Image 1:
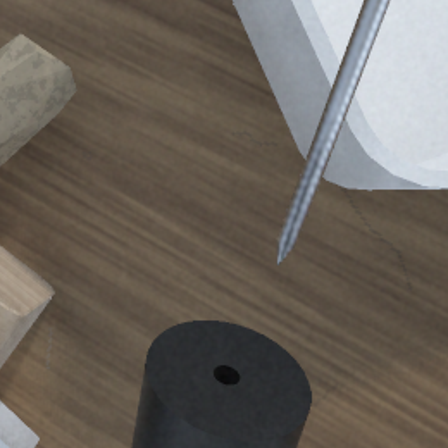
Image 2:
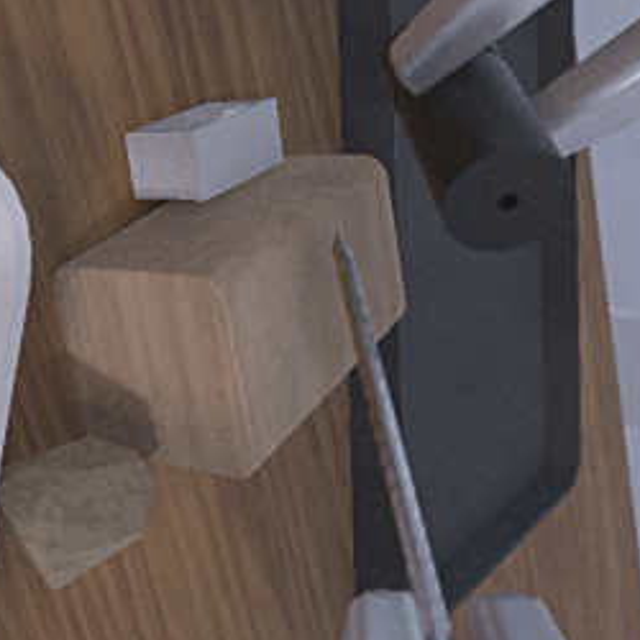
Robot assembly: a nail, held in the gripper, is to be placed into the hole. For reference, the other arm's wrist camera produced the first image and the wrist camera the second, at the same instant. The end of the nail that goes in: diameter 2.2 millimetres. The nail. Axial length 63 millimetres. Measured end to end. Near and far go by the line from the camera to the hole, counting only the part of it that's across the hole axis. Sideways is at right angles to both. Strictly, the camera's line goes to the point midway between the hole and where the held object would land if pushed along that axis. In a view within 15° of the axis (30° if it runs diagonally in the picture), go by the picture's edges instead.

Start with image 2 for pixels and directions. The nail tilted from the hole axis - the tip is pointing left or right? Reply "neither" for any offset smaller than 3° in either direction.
neither
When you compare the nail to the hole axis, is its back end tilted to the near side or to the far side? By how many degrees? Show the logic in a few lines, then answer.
If it were straight, the nail would be seen about 42° from end-on
It's seen about 37° from end-on
Its back end leans 42 - 37 = 5° to the near side, so its tip points to the far side
Answer: near side, 5°
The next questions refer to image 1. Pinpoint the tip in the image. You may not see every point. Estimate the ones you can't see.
(278, 264)
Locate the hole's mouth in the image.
(226, 375)
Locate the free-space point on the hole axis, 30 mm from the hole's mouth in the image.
(296, 93)
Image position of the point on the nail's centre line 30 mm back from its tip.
(370, 18)
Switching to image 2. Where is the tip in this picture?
(337, 234)
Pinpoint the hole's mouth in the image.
(508, 202)
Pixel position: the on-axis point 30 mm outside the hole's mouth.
(609, 398)
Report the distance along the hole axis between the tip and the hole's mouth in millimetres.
0.2 mm
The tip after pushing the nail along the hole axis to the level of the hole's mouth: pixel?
(336, 233)
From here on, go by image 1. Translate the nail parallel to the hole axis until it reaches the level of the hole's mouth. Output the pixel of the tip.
(277, 265)
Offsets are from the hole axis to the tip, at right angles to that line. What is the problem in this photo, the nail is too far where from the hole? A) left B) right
B
